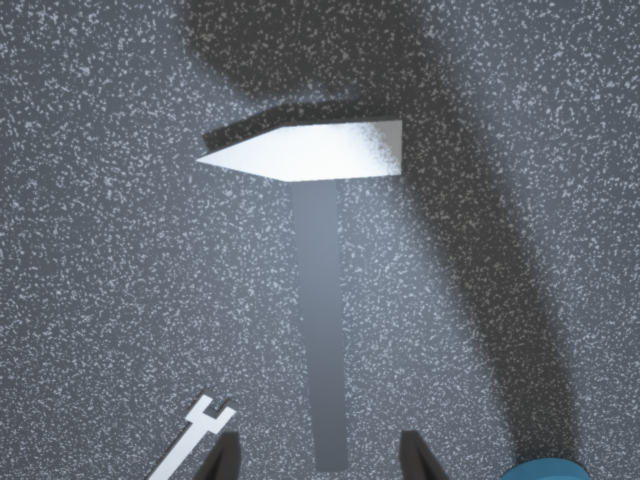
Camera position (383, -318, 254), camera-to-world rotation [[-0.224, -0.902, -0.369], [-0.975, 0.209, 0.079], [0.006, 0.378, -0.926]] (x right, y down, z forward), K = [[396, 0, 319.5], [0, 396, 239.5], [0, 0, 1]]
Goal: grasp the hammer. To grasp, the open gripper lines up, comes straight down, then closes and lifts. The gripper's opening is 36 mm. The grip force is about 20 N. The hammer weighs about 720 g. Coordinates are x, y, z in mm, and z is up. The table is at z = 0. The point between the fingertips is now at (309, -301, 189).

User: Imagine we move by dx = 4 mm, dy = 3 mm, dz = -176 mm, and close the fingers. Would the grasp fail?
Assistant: No

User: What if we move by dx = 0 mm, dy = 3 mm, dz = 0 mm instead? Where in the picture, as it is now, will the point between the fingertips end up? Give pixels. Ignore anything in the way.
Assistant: (309, 446)

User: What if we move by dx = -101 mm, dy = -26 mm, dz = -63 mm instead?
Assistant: (423, 471)

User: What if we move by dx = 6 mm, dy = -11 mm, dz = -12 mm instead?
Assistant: (356, 378)

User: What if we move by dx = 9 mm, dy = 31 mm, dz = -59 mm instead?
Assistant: (229, 303)

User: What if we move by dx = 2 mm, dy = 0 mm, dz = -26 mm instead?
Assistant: (318, 362)

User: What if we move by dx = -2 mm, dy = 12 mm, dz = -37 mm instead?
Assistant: (285, 354)
